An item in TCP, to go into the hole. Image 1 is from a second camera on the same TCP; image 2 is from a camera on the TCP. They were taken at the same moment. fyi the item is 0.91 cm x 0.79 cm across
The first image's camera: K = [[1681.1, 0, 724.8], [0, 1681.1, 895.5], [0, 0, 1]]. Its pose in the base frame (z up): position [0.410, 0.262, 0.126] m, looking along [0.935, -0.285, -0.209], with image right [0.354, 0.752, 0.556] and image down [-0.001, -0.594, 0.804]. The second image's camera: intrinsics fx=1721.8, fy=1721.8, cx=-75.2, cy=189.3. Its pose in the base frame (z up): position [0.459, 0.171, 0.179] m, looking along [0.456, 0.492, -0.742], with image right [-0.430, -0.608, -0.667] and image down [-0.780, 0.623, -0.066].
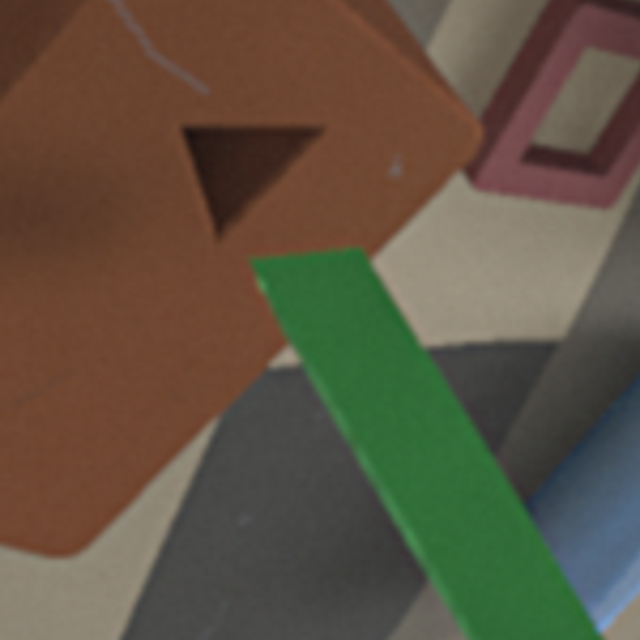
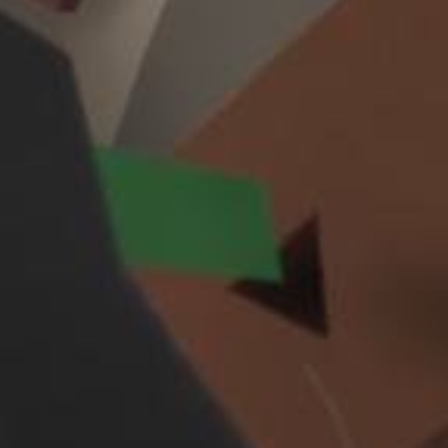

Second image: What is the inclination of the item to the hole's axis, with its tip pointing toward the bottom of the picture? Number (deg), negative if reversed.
2
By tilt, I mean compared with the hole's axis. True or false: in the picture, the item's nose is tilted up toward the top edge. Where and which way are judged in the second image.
False
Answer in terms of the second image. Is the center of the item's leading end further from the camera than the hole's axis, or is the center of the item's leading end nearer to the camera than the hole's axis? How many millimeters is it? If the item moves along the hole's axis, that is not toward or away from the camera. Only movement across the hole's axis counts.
0.3 mm further
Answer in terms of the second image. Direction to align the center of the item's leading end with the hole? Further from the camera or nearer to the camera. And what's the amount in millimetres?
0.3 mm nearer
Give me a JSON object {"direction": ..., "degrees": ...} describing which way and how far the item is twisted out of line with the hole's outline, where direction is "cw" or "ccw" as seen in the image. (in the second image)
{"direction": "ccw", "degrees": 6}
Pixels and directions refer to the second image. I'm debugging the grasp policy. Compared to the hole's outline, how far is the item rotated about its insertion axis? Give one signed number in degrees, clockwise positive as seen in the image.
-6°
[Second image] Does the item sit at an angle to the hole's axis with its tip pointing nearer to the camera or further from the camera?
further
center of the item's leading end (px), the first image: (297, 279)
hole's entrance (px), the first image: (241, 167)
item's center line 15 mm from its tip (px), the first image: (396, 442)
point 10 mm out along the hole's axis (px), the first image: (312, 269)
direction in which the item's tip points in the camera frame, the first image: [-0.51, -0.84, 0.19]
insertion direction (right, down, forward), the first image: [-0.56, -0.80, 0.21]
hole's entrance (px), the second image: (290, 282)
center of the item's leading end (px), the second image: (246, 237)
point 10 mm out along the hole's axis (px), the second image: (231, 279)
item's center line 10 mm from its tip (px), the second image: (188, 227)
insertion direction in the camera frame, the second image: [0.67, 0.07, 0.74]
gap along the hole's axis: 7.4 mm
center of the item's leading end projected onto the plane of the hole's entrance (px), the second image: (289, 240)
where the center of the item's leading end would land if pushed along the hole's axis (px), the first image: (247, 206)
